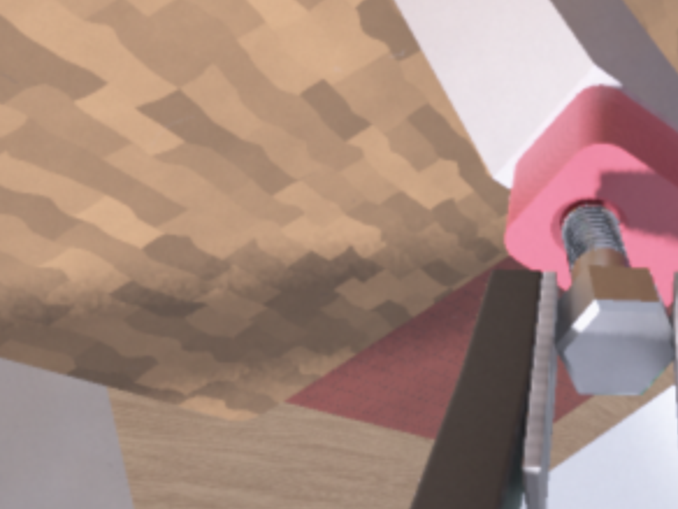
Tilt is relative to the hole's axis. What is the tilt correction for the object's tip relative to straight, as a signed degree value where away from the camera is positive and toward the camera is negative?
-6°
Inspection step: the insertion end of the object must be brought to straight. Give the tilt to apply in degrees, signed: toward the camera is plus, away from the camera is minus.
6°
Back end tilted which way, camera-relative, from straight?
Toward the camera.
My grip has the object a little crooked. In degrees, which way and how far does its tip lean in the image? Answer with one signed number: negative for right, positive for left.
7°
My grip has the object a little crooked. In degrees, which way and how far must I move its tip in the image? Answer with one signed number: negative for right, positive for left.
-7°
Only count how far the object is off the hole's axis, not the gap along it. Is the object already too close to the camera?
Yes
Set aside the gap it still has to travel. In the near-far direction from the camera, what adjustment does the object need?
Move it farther from the camera.
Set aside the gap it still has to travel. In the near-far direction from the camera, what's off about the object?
It's too near the camera.
